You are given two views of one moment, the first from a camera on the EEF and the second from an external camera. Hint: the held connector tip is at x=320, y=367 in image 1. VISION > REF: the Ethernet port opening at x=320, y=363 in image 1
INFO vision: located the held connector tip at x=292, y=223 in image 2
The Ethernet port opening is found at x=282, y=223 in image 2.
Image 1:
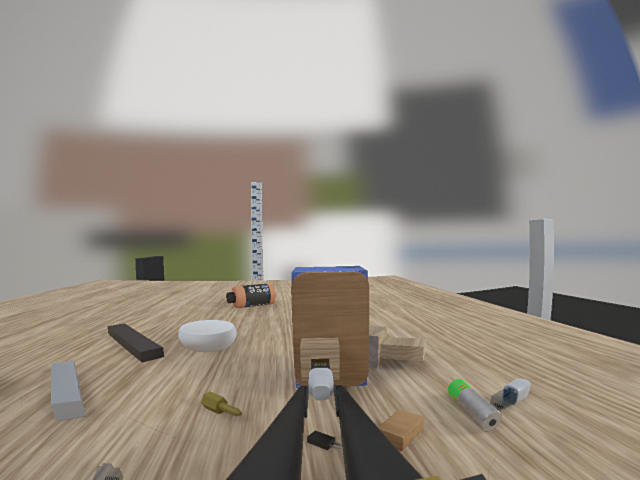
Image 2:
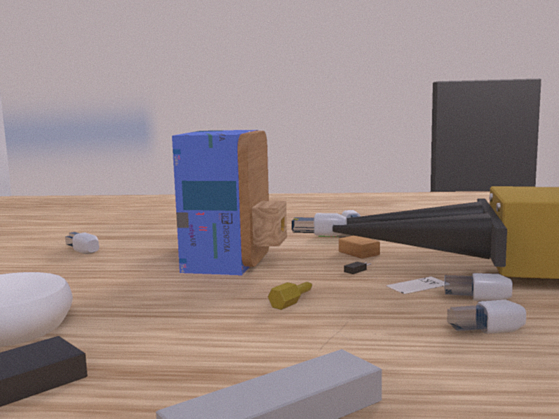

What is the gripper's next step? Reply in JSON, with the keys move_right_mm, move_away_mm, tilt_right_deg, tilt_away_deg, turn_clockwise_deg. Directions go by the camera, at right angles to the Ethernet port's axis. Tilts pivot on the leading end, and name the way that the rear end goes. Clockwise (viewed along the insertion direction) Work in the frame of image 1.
{"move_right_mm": -0.2, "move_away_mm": -0.3, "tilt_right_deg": 0, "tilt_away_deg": 0, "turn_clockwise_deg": 0}
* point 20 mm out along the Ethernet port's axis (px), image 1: x=320, y=376
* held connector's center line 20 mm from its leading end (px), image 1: x=320, y=381
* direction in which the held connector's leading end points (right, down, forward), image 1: [-0.01, 0.00, 1.00]
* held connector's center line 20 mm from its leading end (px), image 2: x=323, y=224
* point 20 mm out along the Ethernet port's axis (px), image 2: x=312, y=223
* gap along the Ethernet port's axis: 0.67 cm
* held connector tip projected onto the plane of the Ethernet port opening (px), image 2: x=282, y=223
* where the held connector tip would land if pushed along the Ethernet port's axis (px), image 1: x=320, y=363
